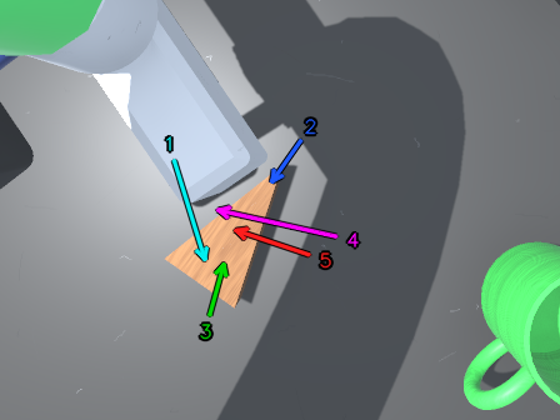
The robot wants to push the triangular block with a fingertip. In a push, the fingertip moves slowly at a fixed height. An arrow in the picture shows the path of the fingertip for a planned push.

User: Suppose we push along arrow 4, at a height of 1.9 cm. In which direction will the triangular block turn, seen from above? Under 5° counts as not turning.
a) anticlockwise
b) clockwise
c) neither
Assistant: a
